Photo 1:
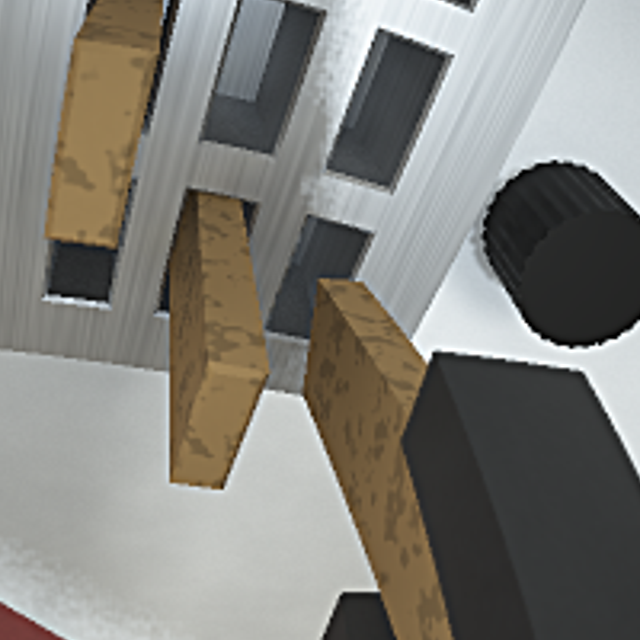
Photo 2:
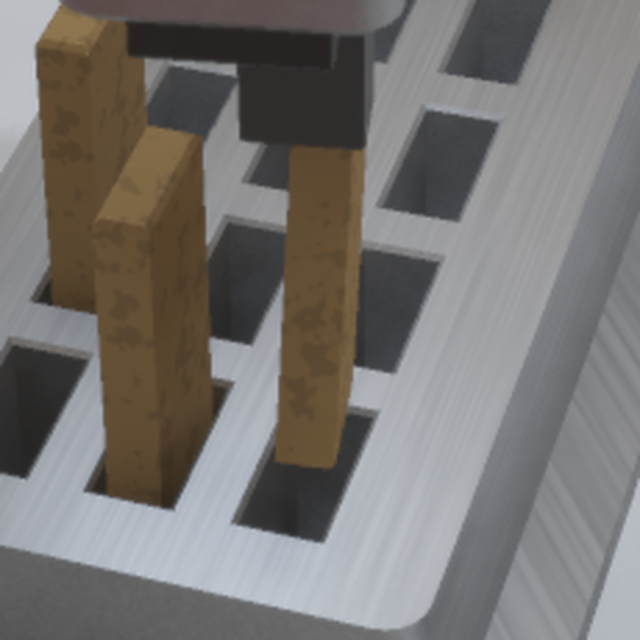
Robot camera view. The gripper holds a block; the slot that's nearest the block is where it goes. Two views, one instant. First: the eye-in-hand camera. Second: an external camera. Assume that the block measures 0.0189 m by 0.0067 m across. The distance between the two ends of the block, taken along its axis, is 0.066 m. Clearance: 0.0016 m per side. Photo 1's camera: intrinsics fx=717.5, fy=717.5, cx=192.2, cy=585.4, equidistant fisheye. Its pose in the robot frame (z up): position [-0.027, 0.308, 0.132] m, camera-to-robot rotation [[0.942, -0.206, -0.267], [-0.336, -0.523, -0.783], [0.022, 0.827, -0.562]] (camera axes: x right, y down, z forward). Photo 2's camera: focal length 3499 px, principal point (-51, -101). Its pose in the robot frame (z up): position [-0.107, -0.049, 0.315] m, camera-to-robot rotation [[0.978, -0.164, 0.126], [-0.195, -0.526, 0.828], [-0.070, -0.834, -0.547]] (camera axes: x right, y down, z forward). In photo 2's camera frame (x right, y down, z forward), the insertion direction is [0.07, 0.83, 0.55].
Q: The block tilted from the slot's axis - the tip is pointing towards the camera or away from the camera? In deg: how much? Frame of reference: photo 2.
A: 12° towards
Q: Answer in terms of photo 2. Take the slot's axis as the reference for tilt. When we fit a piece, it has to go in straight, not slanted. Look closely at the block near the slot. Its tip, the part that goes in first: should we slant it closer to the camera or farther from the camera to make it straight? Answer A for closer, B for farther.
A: B
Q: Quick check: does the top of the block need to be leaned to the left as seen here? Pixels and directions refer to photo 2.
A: Yes.
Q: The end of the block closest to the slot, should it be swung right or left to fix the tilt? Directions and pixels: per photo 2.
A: It should be swung right.
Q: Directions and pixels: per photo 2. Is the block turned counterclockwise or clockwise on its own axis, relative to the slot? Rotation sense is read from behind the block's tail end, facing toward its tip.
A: Counterclockwise
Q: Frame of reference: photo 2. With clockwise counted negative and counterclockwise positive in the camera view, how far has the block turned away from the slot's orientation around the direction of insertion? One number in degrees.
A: +10°
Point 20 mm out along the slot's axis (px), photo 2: (304, 334)
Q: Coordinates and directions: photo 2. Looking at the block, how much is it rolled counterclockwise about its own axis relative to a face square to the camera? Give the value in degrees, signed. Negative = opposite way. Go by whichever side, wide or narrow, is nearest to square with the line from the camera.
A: -5
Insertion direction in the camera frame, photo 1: [-0.02, -0.83, 0.56]
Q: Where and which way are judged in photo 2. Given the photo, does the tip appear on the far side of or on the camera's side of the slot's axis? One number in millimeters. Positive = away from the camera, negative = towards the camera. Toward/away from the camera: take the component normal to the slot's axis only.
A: -3.6
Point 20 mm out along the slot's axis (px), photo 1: (337, 362)
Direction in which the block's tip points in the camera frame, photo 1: [-0.07, -0.68, 0.73]
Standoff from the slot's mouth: 9.1 mm
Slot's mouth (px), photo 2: (306, 466)
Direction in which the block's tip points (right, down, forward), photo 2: [-0.01, 0.93, 0.36]
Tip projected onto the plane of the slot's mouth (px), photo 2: (315, 487)
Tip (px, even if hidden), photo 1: (330, 336)
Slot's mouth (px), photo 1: (316, 285)
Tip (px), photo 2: (314, 427)
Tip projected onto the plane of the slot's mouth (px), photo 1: (321, 303)
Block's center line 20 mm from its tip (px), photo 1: (366, 399)
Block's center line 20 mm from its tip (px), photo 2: (322, 270)
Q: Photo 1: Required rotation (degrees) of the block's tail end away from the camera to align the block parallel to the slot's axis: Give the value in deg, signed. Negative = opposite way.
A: 11
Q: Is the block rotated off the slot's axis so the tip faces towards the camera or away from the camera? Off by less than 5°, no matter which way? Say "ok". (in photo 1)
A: Away
